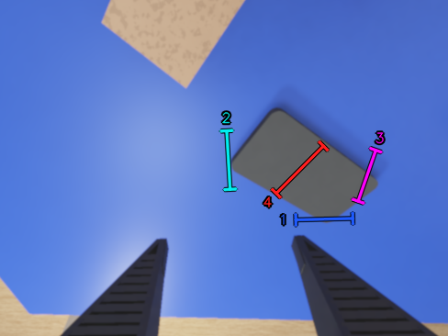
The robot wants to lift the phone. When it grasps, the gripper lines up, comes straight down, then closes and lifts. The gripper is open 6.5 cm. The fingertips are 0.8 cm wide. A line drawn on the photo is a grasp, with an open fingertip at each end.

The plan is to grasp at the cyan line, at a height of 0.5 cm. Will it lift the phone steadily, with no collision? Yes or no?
No
